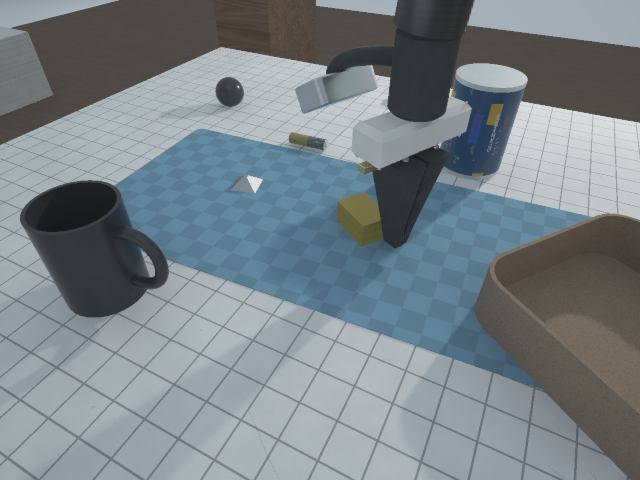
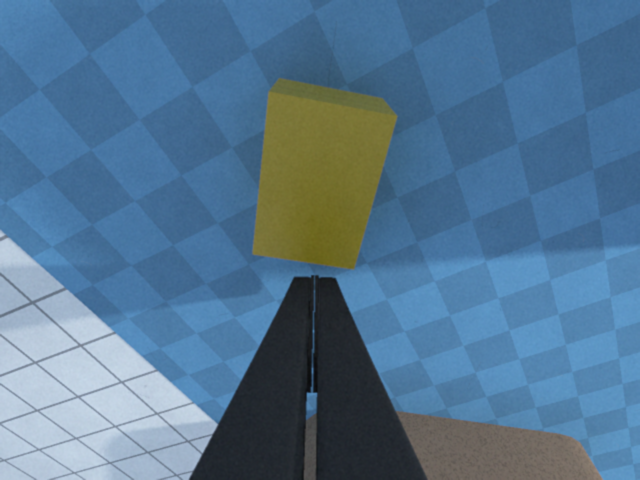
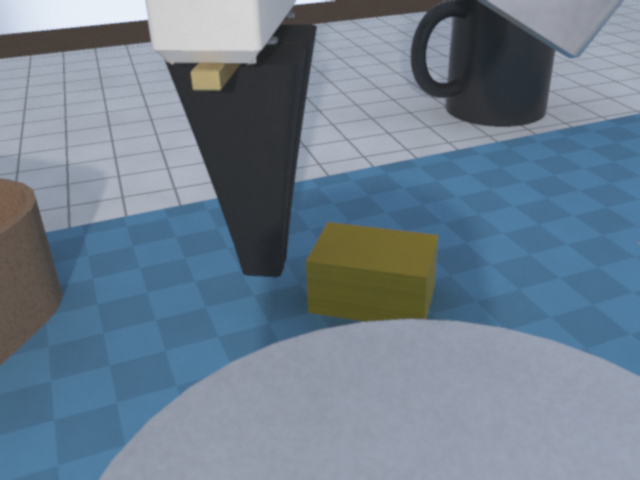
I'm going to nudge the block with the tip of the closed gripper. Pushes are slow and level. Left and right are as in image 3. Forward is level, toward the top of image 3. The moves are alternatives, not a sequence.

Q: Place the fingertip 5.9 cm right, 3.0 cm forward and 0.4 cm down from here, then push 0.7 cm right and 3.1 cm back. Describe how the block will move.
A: It slides, and turns clockwise by about 35° (seen from above).

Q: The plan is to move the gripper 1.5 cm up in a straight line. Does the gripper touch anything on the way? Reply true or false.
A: false

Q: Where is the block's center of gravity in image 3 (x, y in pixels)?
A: (373, 273)

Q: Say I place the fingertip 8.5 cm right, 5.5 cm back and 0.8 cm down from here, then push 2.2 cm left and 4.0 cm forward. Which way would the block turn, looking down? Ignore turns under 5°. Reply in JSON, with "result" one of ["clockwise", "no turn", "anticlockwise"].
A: {"result": "anticlockwise"}

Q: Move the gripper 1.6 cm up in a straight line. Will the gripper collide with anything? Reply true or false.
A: false

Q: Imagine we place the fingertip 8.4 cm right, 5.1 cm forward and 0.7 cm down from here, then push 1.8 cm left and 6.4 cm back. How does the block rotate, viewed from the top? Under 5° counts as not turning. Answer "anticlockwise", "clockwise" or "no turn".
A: clockwise

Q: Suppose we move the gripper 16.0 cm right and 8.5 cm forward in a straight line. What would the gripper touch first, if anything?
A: The block

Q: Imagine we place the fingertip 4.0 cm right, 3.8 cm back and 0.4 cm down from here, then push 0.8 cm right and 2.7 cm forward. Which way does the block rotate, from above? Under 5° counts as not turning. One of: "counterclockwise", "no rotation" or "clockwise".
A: counterclockwise

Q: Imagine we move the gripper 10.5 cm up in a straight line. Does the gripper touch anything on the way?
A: No.

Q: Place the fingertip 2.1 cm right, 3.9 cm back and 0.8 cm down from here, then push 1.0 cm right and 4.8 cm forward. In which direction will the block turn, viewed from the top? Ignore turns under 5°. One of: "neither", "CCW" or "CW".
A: CW

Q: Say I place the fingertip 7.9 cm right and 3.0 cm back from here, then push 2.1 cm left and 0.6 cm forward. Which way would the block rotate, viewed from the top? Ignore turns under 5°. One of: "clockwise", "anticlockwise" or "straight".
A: clockwise
